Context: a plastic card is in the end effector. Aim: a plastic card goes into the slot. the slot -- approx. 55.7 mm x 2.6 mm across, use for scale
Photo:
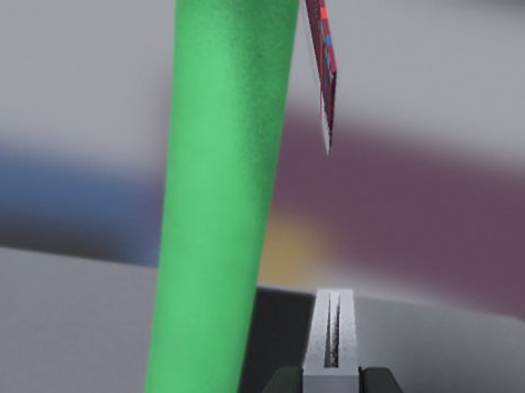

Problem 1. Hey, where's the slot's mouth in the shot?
[333, 322]
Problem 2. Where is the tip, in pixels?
[331, 123]
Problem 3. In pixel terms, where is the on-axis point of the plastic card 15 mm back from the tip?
[318, 53]
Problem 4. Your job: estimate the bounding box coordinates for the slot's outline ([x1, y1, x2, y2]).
[323, 292, 339, 368]
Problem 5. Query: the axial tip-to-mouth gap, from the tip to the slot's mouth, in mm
41.8
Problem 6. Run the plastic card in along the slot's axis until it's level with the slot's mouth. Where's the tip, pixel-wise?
[332, 311]
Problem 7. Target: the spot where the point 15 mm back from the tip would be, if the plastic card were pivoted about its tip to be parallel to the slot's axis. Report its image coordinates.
[331, 46]
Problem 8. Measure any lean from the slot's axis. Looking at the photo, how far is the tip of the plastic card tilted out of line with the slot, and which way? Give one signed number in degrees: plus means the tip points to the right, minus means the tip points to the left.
10.3°
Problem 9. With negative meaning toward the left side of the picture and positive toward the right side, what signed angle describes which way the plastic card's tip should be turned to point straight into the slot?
-10.3°
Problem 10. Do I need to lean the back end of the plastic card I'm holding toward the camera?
Yes.
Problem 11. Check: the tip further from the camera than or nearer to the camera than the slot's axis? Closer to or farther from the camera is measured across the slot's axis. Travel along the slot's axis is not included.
further
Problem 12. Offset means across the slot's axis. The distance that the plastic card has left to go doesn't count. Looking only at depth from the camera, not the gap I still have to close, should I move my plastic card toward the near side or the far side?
Toward the near side.
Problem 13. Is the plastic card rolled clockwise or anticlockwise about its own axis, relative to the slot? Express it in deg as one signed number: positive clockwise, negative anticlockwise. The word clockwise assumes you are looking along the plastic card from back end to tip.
-3.7
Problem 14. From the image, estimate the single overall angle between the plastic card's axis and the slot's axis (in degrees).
18.2
